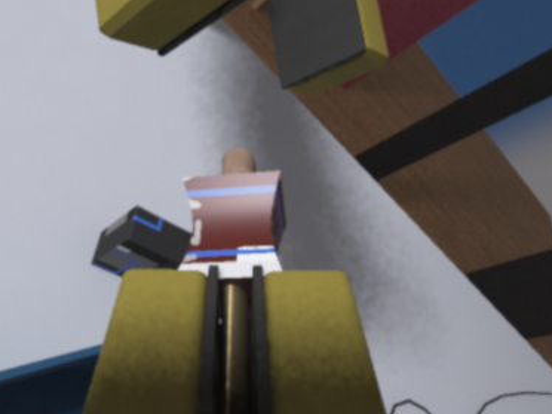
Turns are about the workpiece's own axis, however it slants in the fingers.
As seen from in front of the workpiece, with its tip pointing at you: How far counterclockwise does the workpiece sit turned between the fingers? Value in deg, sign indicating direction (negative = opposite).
-8.8

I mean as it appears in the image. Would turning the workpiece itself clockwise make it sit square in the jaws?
Yes
